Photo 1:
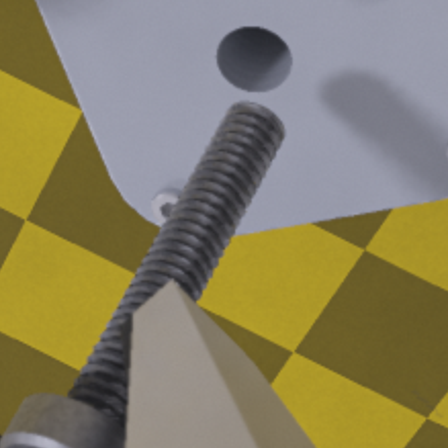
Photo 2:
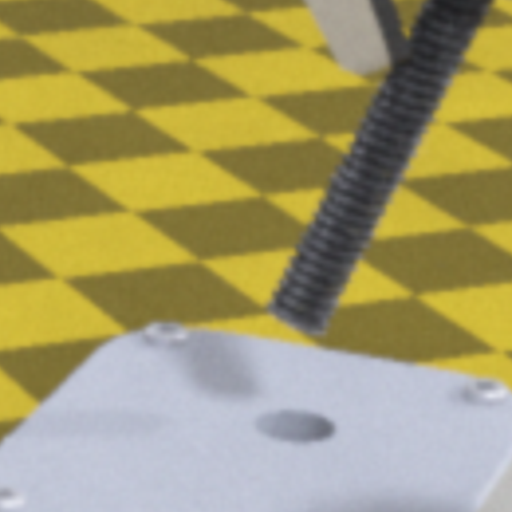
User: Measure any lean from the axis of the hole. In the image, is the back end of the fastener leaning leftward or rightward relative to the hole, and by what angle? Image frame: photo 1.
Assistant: Leftward, 11°
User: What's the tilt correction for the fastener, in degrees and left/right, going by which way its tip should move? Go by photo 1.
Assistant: 11° left
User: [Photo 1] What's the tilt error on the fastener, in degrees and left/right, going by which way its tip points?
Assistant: 11° right
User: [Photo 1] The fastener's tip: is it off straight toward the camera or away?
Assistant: Toward, by 20°.
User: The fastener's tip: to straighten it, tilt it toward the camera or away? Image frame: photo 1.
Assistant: Away, by 20°.
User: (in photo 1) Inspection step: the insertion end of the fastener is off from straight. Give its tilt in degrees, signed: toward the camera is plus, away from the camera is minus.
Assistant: 20°
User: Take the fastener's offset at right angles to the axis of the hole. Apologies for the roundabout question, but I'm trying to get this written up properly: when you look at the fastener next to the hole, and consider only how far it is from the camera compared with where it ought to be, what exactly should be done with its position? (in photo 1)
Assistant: Move it closer to the camera
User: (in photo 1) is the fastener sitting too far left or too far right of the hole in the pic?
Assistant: too far right
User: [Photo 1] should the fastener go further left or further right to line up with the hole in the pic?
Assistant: further left
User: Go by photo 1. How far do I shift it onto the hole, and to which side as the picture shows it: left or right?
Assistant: 1.8 mm to the left
